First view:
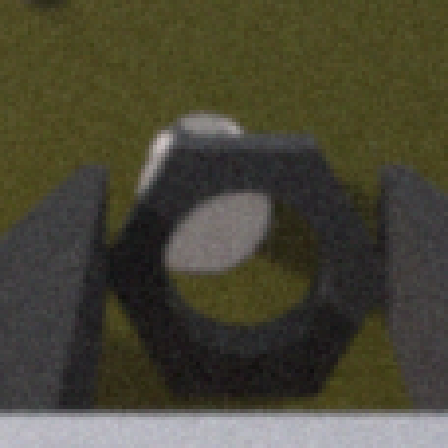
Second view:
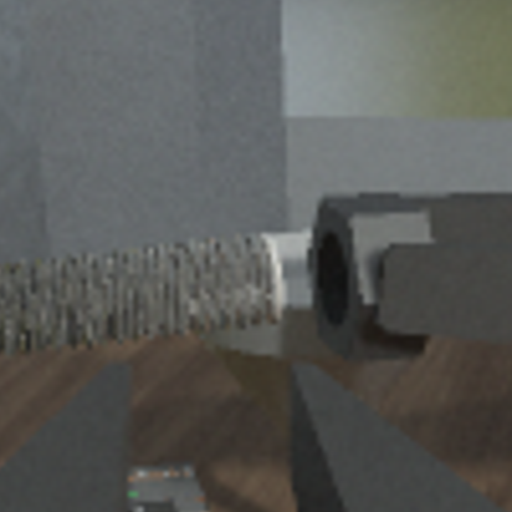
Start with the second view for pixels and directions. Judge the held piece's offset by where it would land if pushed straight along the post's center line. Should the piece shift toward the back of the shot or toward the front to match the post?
Toward the front
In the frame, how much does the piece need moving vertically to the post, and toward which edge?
1.6 mm, toward the top edge
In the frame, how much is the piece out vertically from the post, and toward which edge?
1.6 mm, toward the bottom edge
